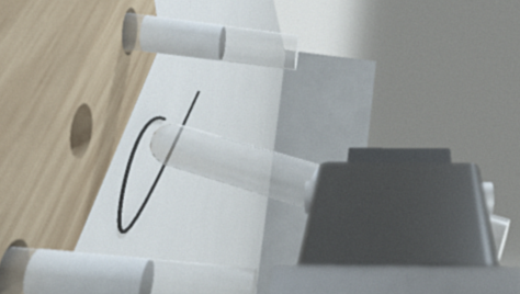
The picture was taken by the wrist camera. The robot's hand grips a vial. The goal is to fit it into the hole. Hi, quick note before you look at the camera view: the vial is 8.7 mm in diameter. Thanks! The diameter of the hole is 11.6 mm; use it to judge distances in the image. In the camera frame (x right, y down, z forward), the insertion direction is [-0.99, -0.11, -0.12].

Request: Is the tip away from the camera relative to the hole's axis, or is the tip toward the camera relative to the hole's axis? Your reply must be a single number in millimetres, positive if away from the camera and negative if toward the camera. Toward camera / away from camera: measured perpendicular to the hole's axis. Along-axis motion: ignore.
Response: -2.8

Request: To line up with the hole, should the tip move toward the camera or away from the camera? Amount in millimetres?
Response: away, 2.8 mm

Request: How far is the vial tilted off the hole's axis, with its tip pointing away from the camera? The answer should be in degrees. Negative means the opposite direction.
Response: 20

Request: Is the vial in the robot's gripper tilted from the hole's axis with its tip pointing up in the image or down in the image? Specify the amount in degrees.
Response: up, 9°

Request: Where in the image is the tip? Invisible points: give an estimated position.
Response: [155, 139]

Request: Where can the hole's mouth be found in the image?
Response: [81, 131]

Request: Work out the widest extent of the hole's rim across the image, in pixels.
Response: 56 px

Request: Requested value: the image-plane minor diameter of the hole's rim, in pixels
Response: 22 px

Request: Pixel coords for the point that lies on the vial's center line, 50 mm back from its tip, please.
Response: [382, 207]

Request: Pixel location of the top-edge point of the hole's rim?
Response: [85, 103]

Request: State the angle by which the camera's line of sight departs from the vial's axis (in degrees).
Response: 55°

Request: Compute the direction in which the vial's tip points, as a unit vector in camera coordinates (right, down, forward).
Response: [-0.94, -0.25, 0.24]

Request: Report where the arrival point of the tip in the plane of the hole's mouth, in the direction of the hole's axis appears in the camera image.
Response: [76, 131]
